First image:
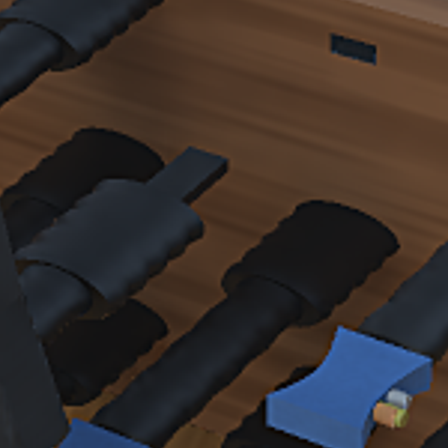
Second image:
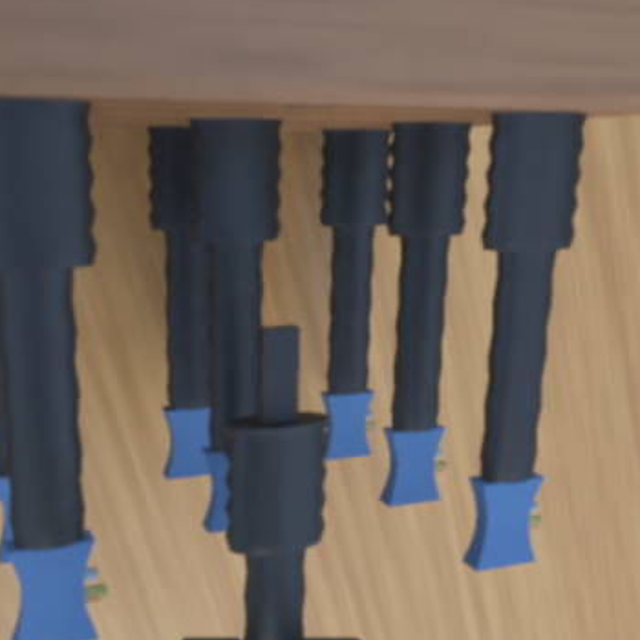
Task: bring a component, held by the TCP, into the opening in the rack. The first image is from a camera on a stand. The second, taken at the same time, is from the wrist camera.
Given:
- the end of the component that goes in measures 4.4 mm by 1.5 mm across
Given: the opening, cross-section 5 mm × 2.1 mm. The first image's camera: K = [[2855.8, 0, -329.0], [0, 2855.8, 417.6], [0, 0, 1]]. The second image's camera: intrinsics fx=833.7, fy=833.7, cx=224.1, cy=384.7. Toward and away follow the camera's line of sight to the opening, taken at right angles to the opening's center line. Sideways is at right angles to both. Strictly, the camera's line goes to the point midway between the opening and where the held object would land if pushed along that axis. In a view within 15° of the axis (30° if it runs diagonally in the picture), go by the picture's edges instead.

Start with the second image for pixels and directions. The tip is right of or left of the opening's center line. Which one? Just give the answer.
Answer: left
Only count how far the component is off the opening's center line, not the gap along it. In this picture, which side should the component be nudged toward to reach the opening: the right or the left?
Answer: It should be nudged toward the right.
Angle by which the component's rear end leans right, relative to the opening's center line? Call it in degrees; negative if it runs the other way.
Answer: 0
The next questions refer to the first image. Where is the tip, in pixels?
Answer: (209, 158)
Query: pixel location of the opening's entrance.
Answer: (352, 49)
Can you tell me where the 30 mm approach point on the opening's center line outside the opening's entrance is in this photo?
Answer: (191, 188)
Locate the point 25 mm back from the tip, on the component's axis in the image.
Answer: (63, 283)
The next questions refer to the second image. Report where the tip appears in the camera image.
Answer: (279, 326)
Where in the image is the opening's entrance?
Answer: (308, 107)
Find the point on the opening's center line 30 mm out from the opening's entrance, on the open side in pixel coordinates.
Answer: (302, 388)
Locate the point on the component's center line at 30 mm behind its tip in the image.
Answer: (275, 573)
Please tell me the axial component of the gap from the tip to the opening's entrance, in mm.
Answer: 23.1 mm
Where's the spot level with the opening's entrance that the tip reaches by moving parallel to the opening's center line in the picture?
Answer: (283, 107)
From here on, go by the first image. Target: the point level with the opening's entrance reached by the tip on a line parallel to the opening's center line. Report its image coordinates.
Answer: (332, 53)
